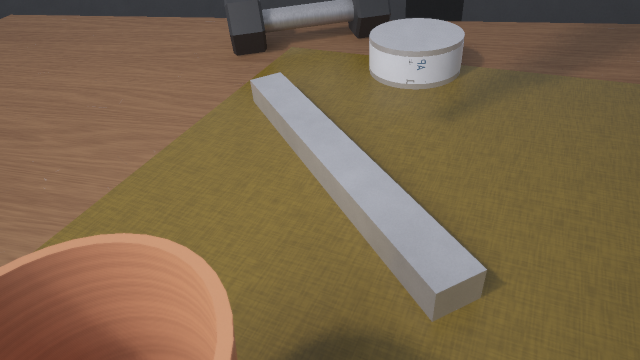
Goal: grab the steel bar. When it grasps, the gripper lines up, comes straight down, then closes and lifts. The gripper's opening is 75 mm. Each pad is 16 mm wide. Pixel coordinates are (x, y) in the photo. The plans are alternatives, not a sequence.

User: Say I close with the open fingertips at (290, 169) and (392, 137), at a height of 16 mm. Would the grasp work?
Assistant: Yes.

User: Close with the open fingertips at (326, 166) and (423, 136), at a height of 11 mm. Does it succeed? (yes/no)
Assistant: no

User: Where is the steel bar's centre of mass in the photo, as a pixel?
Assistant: (332, 158)

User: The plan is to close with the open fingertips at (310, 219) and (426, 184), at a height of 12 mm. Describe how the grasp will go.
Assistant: It swings in the fingers, since they grip too far from its center of mass.

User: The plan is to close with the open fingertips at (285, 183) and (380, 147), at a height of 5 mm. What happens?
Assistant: It's held firmly, and lifts cleanly.

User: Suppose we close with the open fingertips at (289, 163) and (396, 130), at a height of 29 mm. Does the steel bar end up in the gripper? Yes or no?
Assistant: No
